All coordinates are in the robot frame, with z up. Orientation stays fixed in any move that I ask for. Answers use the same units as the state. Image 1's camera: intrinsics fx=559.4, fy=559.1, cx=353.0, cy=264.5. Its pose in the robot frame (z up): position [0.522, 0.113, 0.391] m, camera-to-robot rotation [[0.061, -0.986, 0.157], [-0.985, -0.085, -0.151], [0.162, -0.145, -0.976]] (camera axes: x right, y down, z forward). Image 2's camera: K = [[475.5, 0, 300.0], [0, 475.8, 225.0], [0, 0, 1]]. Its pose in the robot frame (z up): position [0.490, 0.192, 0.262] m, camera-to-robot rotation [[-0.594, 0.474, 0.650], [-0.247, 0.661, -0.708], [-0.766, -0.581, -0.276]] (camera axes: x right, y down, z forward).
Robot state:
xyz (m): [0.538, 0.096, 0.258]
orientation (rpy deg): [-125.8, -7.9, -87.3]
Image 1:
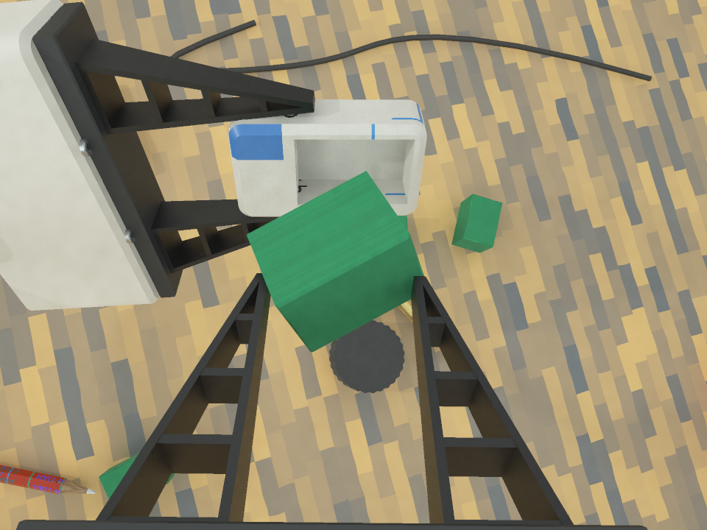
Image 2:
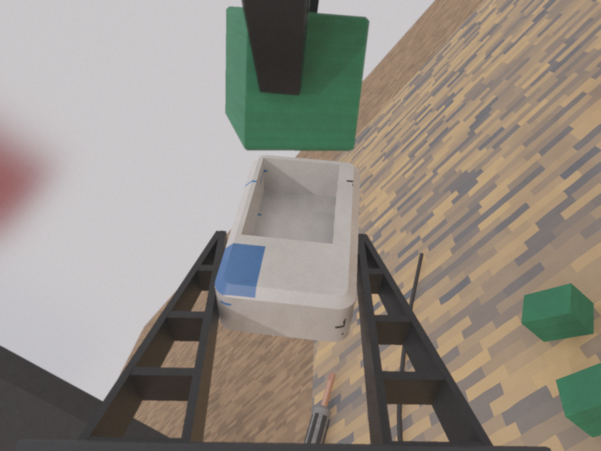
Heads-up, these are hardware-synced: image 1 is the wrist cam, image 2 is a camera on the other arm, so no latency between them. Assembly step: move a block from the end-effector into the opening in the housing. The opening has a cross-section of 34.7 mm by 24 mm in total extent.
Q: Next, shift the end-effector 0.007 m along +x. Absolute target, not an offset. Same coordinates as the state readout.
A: [0.545, 0.096, 0.258]

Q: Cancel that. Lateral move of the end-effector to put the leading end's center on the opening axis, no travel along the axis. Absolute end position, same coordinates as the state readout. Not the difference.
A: [0.537, 0.086, 0.257]
